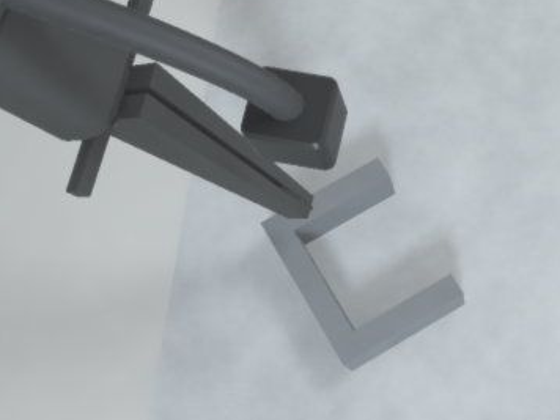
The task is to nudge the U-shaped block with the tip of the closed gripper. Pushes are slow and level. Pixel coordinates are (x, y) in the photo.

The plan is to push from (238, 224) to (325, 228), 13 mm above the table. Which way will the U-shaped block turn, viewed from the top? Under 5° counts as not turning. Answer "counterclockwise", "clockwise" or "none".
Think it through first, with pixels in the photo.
In the photo, it goes mostly right.
The center of mass is at (350, 272).
The push's line passes above the center of mass.
Pushing right, above the center of mass, turns it clockwise.
Answer: clockwise
